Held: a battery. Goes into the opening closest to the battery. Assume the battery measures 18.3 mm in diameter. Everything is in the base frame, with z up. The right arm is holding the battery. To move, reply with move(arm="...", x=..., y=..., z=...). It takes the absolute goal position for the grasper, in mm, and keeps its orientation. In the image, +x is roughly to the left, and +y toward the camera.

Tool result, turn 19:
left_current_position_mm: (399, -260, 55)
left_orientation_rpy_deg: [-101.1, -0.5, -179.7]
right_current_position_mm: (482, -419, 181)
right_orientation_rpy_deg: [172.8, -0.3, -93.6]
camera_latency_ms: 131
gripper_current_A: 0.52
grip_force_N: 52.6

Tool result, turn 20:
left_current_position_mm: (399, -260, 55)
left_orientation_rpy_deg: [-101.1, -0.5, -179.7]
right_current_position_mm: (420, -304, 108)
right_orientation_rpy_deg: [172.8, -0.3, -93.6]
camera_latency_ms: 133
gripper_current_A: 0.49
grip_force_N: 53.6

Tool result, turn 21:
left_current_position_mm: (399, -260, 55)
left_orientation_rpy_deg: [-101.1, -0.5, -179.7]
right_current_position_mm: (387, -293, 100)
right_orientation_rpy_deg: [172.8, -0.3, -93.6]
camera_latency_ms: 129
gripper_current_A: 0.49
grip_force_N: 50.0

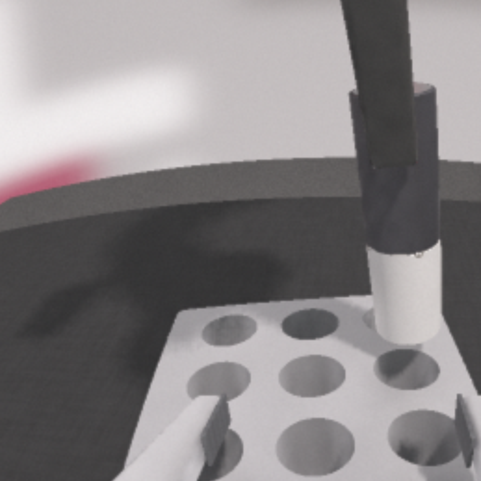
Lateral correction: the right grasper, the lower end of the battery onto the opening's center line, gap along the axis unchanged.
move(arm="right", x=387, y=-286, z=100)
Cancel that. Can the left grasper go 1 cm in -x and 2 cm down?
move(arm="left", x=389, y=-260, z=35)
